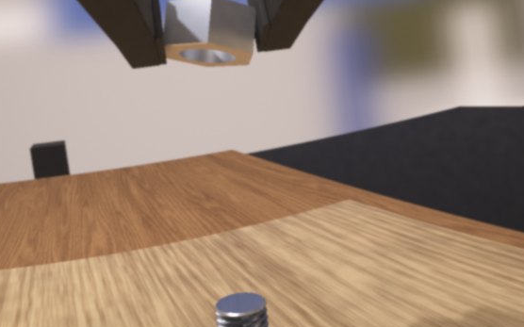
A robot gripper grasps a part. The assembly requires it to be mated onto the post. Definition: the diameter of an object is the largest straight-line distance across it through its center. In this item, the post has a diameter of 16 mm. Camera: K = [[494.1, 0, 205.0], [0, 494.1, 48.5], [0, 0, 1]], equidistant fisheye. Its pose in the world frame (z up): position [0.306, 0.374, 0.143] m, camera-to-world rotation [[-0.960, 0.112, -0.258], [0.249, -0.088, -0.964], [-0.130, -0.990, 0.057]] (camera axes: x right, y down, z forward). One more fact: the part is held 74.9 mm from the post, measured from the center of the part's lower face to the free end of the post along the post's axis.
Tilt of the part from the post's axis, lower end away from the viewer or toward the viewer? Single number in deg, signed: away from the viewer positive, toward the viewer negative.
-12
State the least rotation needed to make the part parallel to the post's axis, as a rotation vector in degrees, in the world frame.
[-8, 15, 0]
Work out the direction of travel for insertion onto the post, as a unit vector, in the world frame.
[0.00, 0.00, -1.00]
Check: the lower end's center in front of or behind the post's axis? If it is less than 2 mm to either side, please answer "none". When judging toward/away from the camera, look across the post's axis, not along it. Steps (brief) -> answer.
Lower end at [207, 56], post at [240, 302]
Gap along the axis ≈ 74.9 mm
Pushed straight on, it lands at [238, 294]
Its miss has a component of 7.8 px away from the viewer
Scale that way ≈ 1.37 px/mm
Offset = 7.8 / 1.37 = 5.7 mm
So: Behind
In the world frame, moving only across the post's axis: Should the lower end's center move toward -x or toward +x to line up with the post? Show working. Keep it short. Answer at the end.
Move to the right ≈ 0.1 mm, along [-0.97, 0.26, 0.00]
Move away from the viewer ≈ -5.6 mm, along [-0.26, -0.97, 0.00]
x: 0.1 × -0.97 + -5.6 × -0.26 = 1.4 mm
So: +x
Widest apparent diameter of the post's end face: 48 px
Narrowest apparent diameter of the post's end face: 20 px
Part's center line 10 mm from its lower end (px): [210, 23]
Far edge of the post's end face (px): [238, 292]
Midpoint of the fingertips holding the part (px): [208, 30]
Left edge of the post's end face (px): [216, 305]
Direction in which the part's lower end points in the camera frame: [-0.08, 0.96, -0.25]
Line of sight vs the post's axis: 64°
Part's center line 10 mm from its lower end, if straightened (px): [202, 22]
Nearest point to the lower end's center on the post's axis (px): [207, 55]
